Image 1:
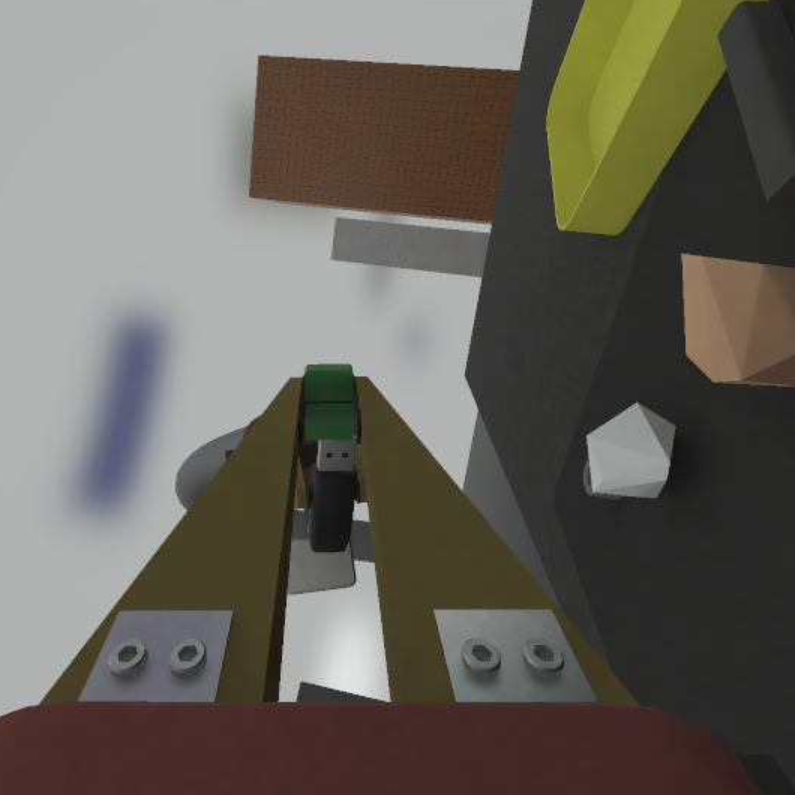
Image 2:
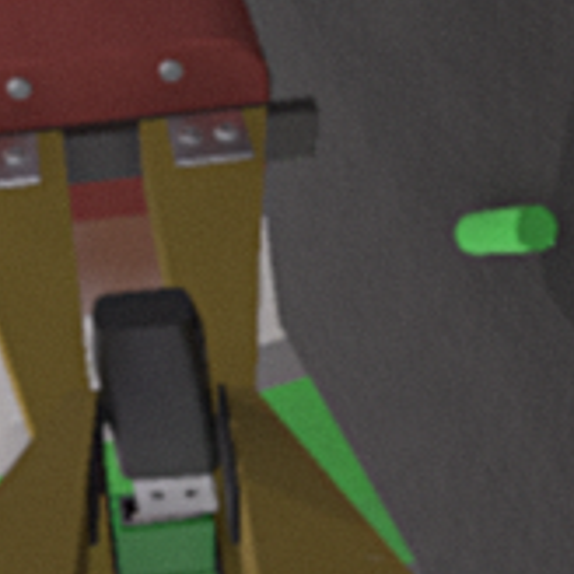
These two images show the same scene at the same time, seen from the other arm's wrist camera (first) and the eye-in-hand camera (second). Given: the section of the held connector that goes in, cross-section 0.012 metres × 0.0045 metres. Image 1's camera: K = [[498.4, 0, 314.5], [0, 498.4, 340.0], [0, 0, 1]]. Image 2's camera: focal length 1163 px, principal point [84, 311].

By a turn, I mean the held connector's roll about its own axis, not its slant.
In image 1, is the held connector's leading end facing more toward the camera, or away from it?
Toward
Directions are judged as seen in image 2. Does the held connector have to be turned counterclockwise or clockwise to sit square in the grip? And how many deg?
0°
